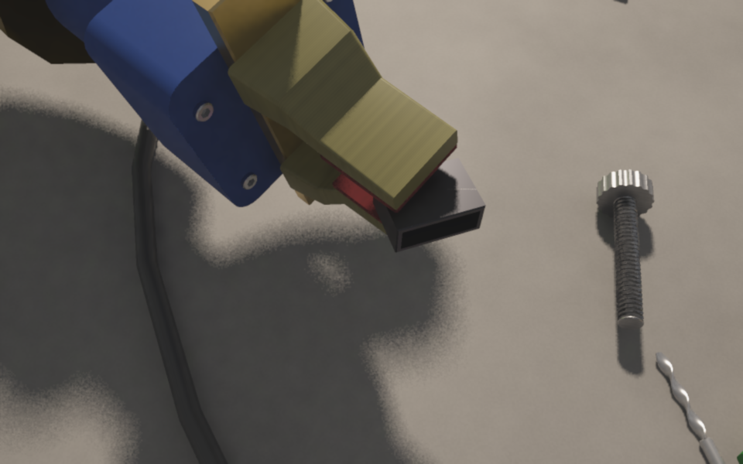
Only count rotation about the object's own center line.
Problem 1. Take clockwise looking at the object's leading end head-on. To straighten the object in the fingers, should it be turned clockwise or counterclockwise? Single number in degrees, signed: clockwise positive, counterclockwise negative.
-13
